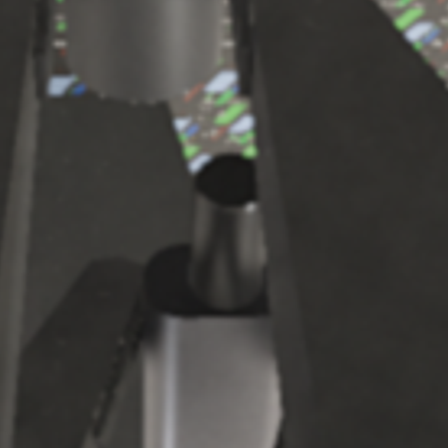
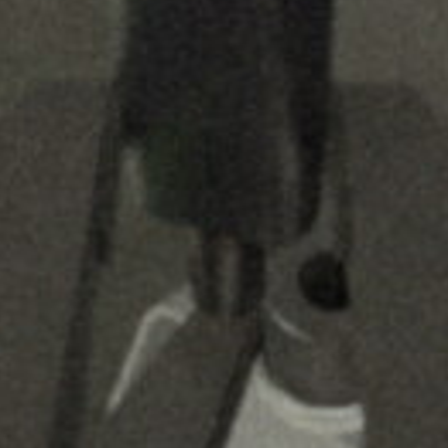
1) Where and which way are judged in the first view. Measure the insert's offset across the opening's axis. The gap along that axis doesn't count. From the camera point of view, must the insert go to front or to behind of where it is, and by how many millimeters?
To behind, 9.5 mm
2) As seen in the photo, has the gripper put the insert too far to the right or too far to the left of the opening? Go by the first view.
It has put it too far to the right.
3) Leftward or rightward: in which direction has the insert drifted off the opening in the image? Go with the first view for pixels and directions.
Rightward
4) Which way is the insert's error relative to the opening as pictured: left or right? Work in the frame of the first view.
Right
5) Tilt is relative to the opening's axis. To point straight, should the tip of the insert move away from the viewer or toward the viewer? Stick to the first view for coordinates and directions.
away
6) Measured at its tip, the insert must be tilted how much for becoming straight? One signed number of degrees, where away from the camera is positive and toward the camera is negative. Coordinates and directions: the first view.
+5°
